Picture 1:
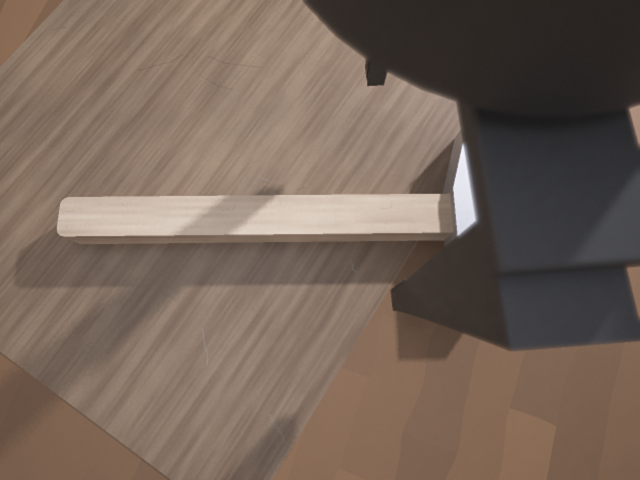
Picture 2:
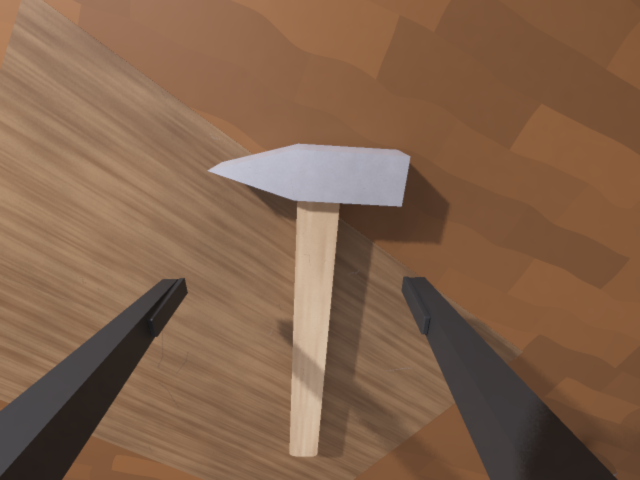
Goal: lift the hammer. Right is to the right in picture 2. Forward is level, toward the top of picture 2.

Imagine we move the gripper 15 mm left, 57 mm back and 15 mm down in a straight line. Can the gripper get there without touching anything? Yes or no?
Yes
